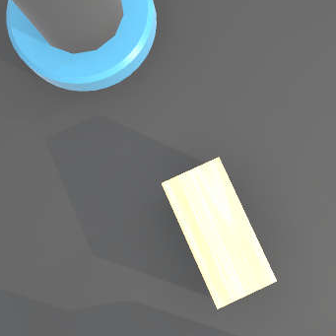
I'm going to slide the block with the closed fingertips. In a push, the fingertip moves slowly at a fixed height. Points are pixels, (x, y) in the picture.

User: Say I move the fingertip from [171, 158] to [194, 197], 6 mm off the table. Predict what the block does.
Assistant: It slides along with almost no turn.
